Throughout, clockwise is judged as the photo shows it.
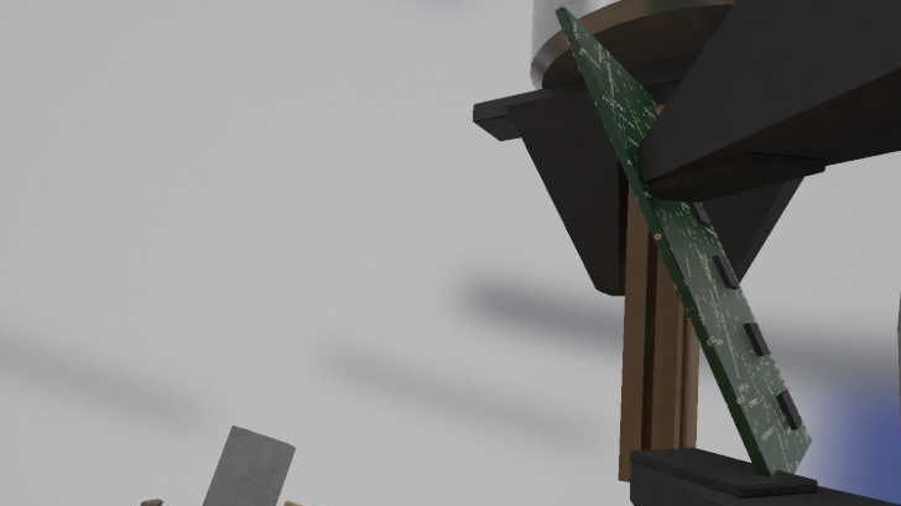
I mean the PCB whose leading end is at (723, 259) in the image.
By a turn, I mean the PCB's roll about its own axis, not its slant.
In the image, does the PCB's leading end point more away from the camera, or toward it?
away
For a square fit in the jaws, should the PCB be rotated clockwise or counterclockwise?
clockwise
